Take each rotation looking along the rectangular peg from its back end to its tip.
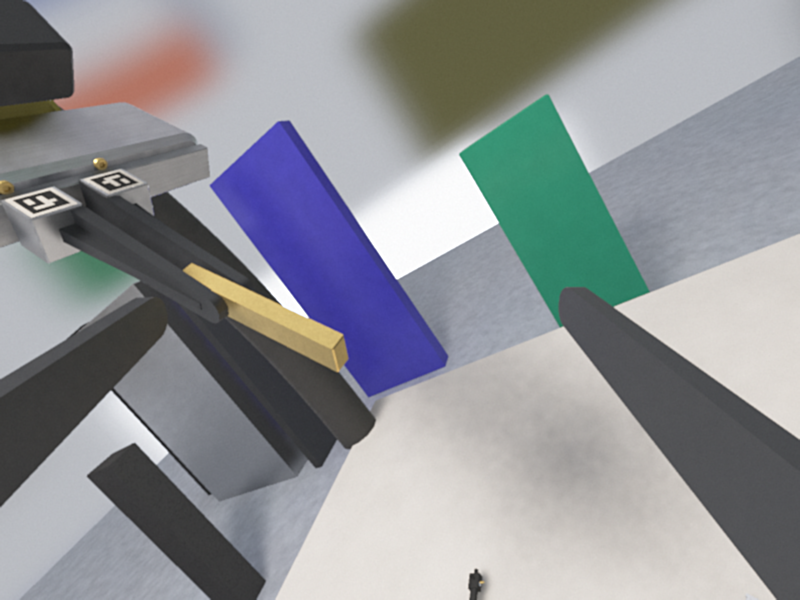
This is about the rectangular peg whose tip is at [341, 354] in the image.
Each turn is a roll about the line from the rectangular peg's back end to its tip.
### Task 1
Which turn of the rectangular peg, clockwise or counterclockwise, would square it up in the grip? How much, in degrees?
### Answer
counterclockwise, 14 degrees
